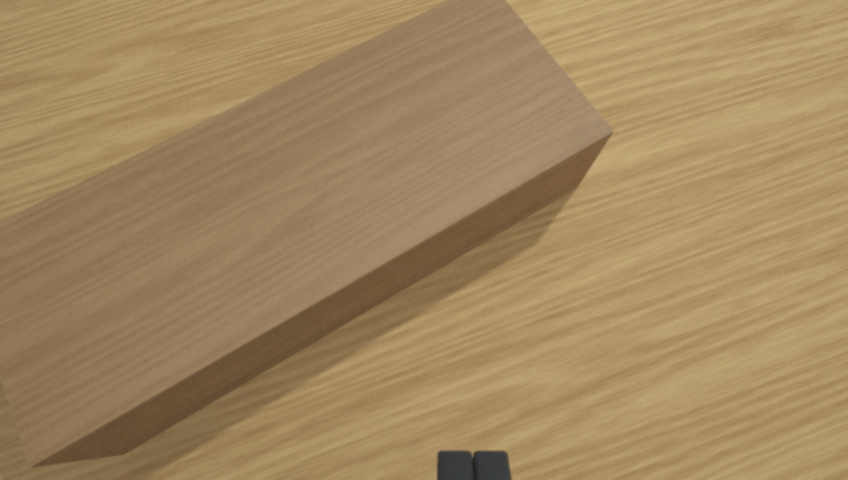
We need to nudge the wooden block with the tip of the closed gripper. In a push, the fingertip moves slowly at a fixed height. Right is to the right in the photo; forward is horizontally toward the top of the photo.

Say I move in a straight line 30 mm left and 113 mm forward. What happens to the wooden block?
It slides, and turns counterclockwise by about 40° (seen from above).

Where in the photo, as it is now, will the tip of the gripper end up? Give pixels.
[365, 77]

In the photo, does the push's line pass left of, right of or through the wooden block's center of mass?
Right of it

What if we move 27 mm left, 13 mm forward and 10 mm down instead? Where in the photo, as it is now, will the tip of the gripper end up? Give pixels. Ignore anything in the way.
[369, 412]
